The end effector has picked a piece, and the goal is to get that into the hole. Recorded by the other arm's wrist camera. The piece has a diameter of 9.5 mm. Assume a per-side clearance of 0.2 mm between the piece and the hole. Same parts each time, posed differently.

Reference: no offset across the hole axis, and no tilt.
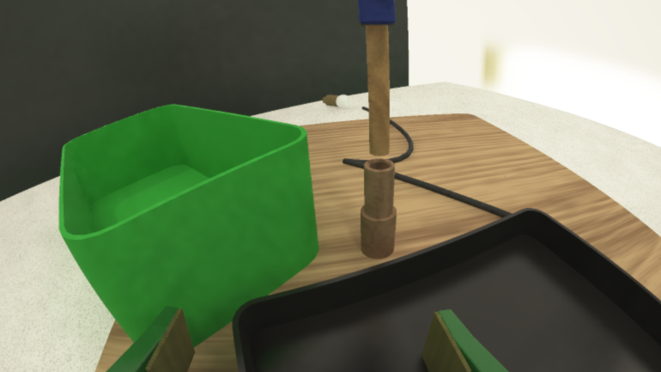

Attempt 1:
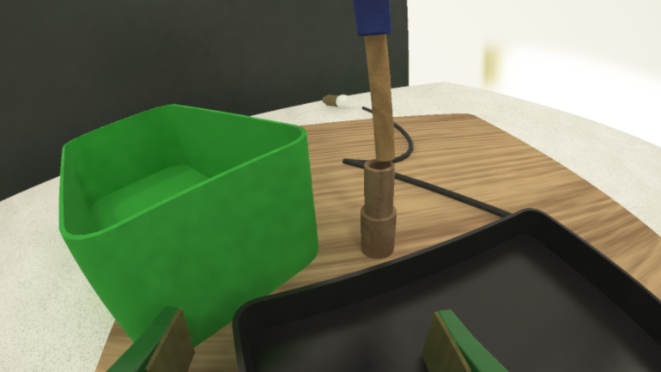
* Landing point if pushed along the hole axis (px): [385, 161]

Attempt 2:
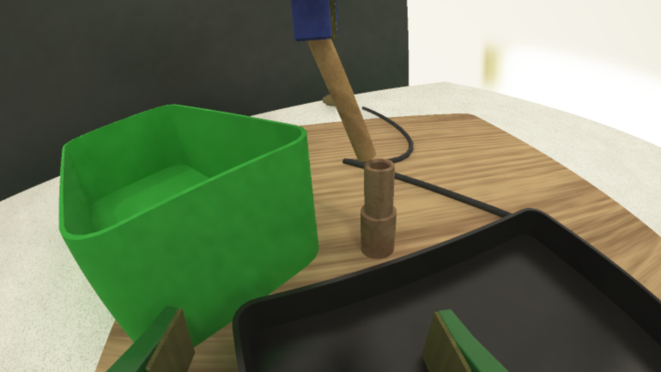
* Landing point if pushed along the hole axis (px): [367, 164]

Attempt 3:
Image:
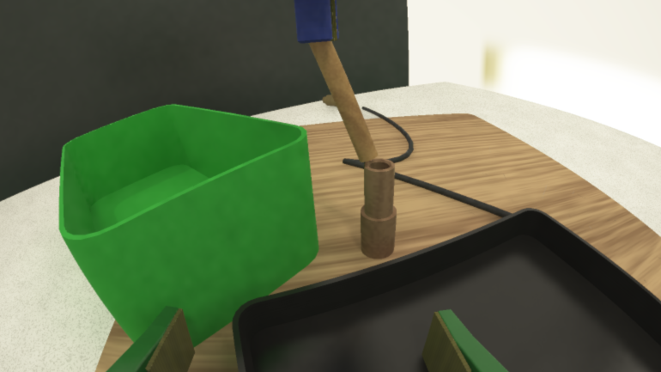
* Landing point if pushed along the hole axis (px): [368, 164]
